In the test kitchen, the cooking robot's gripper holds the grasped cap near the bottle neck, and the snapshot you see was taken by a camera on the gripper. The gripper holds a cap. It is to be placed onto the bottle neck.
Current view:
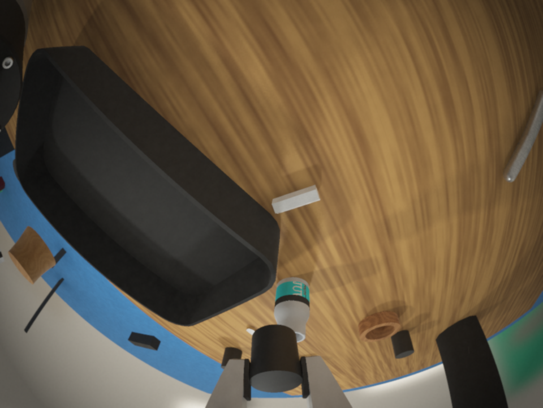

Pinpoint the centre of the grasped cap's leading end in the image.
[274, 338]

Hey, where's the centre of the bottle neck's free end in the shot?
[290, 337]

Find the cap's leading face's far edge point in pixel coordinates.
[274, 350]

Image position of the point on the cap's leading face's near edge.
[273, 323]

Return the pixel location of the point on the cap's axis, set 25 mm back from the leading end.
[275, 376]

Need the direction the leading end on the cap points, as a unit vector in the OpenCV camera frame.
[-0.02, -0.29, 0.96]

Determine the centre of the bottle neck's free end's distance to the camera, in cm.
15.5 cm

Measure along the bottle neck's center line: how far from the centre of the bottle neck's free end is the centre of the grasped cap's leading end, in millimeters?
12.6 mm

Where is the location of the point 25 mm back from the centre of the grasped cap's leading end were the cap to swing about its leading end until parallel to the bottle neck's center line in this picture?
[269, 380]

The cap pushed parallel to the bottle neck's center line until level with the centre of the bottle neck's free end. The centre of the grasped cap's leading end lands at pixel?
[275, 318]

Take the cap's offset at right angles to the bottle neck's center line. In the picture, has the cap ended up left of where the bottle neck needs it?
Yes

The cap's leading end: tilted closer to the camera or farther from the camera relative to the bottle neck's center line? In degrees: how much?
Farther, 14°

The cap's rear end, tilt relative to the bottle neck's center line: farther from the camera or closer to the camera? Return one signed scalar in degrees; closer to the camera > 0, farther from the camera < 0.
14

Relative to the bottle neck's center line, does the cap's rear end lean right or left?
Right

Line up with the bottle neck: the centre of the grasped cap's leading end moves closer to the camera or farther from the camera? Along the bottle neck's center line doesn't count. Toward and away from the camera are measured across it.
Farther

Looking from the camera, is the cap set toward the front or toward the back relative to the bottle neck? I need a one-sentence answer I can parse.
It is set toward the front.

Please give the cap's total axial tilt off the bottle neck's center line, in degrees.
16°
